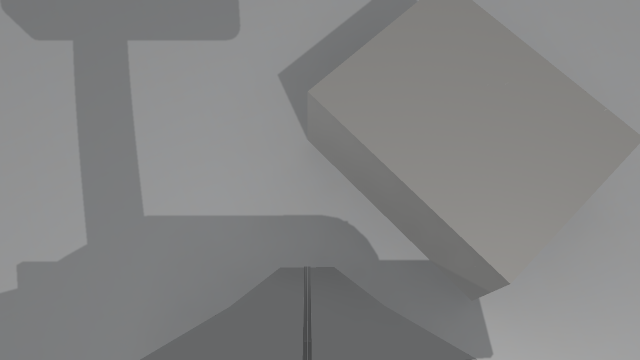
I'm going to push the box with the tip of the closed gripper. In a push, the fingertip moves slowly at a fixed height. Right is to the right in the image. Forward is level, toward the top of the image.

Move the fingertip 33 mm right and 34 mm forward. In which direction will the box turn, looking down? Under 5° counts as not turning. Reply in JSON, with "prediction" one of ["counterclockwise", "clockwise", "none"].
{"prediction": "none"}

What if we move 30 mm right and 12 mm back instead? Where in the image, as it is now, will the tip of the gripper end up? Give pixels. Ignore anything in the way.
(421, 334)
